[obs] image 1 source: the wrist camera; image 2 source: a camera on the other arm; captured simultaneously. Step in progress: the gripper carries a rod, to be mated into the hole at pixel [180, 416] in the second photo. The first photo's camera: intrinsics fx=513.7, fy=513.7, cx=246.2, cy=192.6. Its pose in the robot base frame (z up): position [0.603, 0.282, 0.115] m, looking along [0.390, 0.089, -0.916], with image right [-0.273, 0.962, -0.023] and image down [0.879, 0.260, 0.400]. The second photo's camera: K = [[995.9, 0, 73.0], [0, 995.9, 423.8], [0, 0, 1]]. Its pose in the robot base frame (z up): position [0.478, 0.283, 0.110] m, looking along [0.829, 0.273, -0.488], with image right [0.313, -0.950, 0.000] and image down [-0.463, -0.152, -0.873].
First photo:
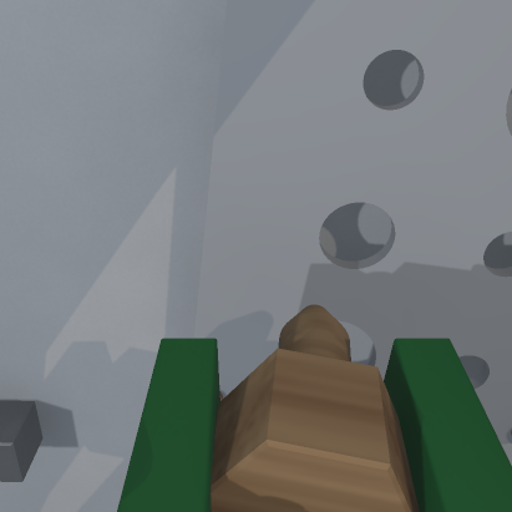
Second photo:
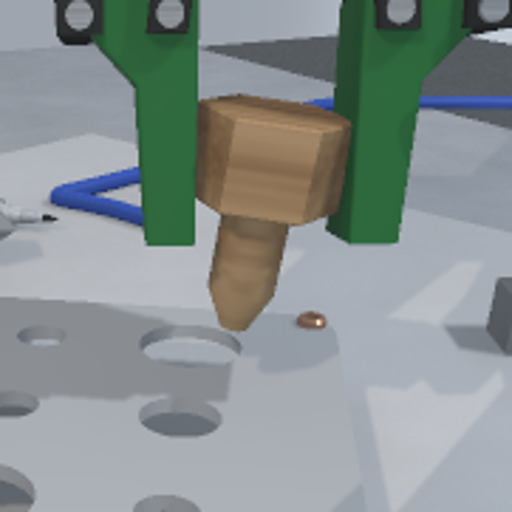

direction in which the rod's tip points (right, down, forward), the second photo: [-0.11, 0.87, 0.48]
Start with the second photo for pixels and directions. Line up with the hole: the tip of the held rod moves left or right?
left
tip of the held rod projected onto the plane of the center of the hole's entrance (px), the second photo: (227, 395)
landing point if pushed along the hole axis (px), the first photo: (308, 273)
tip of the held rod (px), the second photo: (233, 326)
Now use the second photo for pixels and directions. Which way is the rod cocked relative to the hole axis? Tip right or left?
left
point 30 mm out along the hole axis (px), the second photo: (188, 272)
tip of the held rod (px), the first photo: (314, 315)
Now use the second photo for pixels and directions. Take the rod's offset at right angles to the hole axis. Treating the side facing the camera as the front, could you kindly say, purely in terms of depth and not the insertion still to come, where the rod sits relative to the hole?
Behind it
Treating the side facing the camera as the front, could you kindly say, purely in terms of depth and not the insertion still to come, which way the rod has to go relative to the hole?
Toward the front
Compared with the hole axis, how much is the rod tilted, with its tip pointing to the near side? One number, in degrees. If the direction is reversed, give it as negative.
1
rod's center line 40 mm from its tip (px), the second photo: (275, 120)
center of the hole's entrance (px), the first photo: (357, 236)
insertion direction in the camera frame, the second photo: [0.00, 0.87, 0.49]
